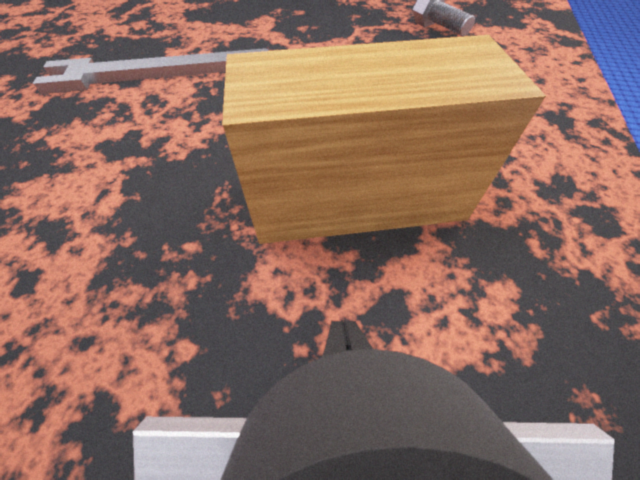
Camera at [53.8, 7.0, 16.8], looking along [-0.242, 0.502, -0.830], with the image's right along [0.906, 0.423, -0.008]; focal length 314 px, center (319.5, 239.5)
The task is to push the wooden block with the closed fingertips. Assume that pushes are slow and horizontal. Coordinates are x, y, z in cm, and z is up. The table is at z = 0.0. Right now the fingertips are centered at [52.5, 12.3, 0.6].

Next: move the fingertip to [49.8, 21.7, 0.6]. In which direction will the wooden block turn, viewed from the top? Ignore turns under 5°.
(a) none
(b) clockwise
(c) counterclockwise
a
